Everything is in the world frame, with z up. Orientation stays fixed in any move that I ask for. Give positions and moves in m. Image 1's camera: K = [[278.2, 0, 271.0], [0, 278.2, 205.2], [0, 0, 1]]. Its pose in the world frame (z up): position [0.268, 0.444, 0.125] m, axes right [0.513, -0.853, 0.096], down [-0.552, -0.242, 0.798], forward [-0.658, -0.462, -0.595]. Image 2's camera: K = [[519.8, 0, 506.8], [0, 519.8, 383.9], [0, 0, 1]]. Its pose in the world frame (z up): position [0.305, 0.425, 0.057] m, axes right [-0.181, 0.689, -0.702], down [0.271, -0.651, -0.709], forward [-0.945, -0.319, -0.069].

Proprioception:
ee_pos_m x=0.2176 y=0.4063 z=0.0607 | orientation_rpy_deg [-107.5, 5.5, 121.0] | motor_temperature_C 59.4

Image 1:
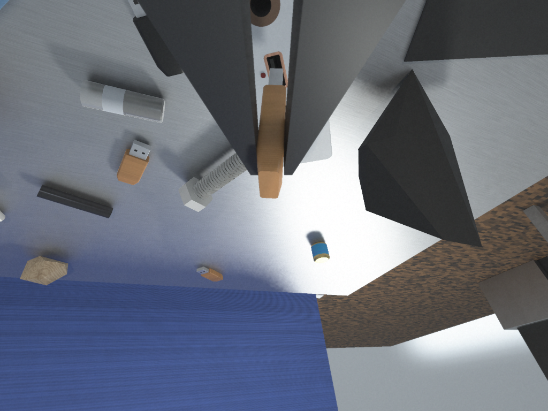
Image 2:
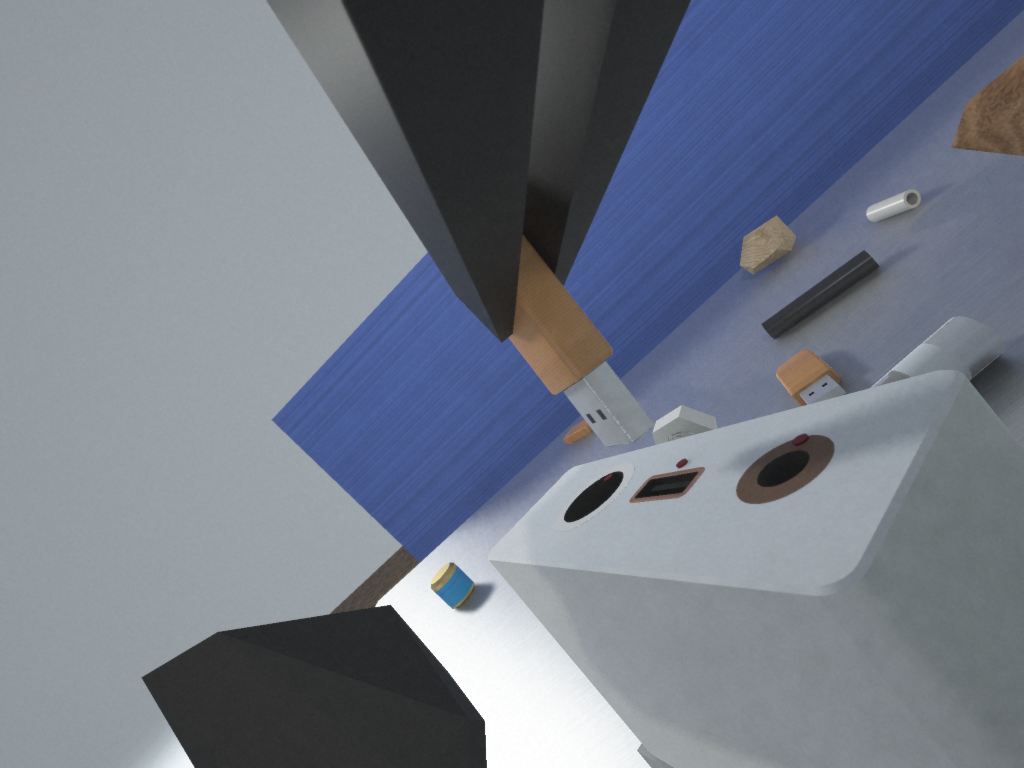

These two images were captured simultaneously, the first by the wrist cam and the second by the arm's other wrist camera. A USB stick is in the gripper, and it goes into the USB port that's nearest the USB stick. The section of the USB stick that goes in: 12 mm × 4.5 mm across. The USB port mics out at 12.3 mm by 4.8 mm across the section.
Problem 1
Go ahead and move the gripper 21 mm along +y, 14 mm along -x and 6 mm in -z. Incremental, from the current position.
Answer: x=-0.0140 y=0.0210 z=-0.0060
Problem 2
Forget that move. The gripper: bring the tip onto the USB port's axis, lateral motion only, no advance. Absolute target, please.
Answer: x=0.2169 y=0.4056 z=0.0607
